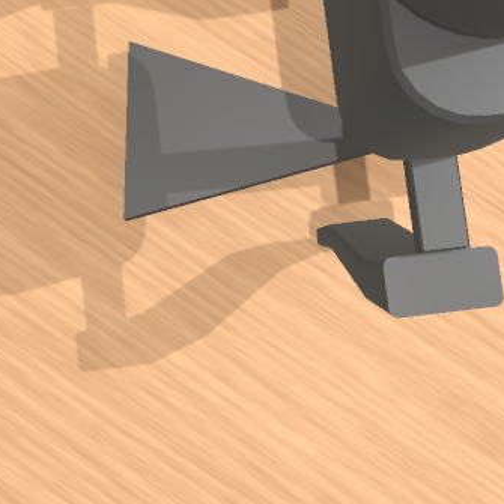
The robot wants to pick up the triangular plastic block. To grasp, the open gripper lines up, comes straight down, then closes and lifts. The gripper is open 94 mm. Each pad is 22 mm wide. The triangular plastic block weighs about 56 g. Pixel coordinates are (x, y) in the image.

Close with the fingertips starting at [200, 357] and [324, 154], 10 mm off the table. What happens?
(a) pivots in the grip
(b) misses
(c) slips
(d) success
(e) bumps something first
e
